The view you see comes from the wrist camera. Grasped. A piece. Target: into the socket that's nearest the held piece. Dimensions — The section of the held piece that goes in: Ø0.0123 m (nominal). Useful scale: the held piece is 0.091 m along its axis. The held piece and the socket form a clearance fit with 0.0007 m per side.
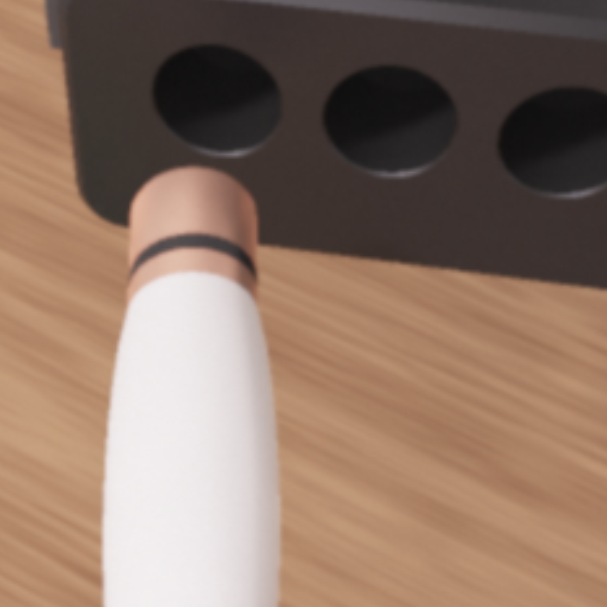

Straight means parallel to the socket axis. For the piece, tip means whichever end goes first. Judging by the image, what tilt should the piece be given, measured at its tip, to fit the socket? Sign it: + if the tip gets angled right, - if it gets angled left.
10.2°
